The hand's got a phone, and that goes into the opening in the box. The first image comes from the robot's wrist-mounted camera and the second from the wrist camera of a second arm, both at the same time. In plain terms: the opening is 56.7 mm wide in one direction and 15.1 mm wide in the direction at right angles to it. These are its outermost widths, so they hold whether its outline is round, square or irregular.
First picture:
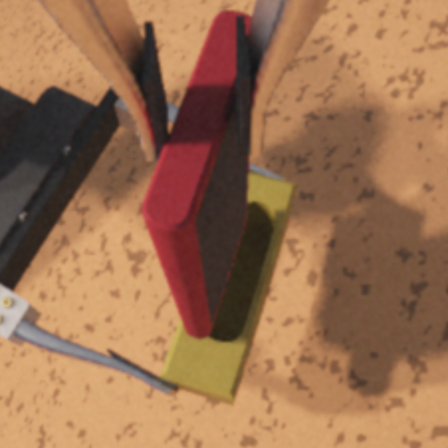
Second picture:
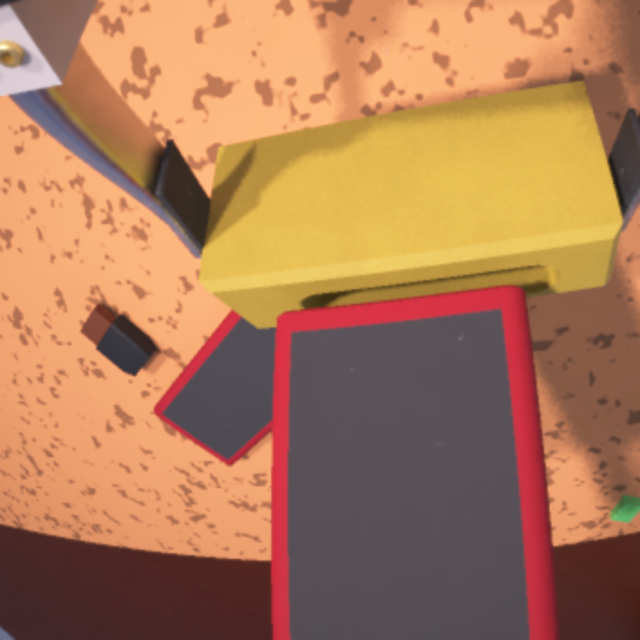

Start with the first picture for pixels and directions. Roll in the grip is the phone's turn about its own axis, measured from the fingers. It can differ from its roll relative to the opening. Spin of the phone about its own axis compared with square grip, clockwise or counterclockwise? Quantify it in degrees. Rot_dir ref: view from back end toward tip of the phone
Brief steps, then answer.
Across its tip, its midline runs from (206, 269) to (226, 275)
Square in the fingers, that would run from (205, 273) to (227, 272)
So it's rolled about 20° clockwise
So: 20 degrees clockwise

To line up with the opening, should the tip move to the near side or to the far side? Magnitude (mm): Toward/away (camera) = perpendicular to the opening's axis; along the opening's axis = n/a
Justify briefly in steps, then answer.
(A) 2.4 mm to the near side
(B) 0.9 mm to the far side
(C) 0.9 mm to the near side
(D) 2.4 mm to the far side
The first picture: tip at (216, 272), opening at (241, 269)
The second picture: tip at (397, 306), opening at (428, 294)
Let g be the gap along the axis, d the offset away from the first picture's camera, and s the offset to the right in the first picture
s ≈ -9.0 mm
In the first picture it looks -1.6 mm out along the axis: 0.27 g + 0.96 d + 0.07 s = -1.6
In the second picture it looks 2.0 mm out along the axis: 0.93 g - 0.17 d + 0.34 s = 2.0
Solving: g = 5.0 mm, d = -2.4 mm
So: D
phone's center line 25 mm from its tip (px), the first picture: (215, 252)
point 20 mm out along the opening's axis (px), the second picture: (433, 384)
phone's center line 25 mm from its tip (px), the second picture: (401, 429)
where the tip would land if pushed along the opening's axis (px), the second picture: (396, 283)
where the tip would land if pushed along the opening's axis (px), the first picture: (216, 276)
